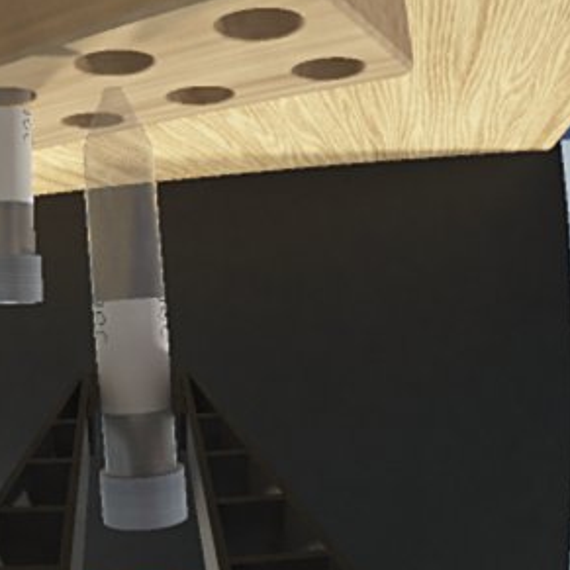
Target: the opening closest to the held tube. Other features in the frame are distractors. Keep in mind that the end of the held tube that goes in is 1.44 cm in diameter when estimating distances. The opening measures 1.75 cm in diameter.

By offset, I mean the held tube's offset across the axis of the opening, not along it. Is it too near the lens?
Yes
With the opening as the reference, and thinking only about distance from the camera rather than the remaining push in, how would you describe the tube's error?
Closer to the camera than the target
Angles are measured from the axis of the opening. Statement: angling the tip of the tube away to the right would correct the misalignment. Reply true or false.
true
